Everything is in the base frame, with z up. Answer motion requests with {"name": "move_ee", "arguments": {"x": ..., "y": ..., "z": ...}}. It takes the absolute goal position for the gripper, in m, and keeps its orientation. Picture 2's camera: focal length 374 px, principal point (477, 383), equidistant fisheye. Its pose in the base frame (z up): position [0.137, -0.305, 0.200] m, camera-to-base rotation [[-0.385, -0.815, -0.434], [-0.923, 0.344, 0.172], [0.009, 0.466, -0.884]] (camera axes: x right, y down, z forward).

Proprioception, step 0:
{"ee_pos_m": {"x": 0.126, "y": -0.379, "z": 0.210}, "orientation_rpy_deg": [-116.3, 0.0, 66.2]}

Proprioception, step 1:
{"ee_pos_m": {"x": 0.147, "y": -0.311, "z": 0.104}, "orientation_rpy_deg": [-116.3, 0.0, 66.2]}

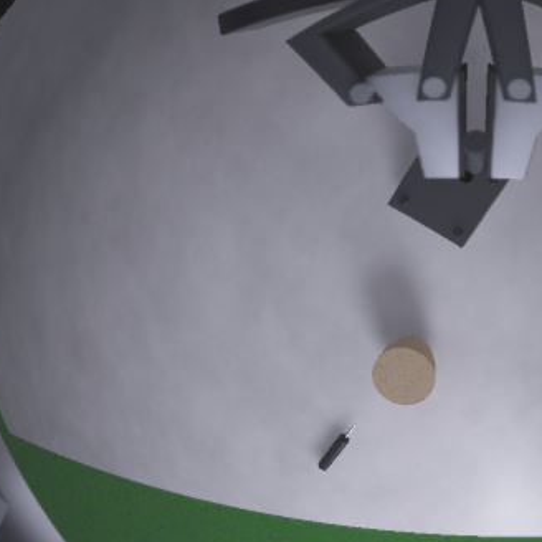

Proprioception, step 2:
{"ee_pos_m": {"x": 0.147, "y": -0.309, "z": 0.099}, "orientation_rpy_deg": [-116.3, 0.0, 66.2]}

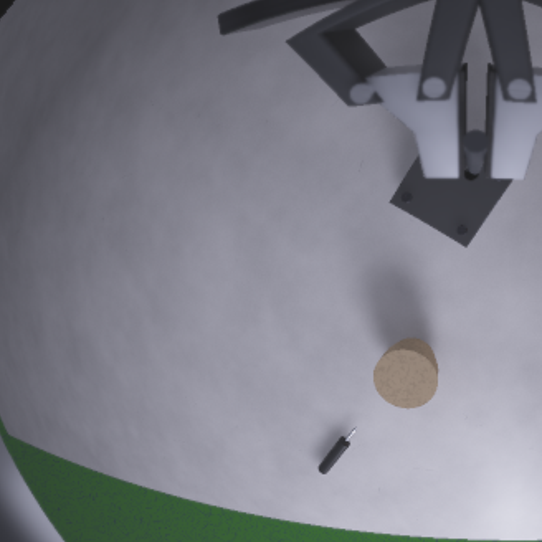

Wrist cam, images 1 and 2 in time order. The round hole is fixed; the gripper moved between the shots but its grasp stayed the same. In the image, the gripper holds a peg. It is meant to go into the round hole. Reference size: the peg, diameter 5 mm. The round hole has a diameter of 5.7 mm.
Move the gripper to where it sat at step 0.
{"name": "move_ee", "arguments": {"x": 0.126, "y": -0.379, "z": 0.210}}

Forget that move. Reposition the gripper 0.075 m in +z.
{"name": "move_ee", "arguments": {"x": 0.147, "y": -0.309, "z": 0.174}}

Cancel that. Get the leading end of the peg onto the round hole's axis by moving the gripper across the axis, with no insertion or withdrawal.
{"name": "move_ee", "arguments": {"x": 0.147, "y": -0.307, "z": 0.099}}
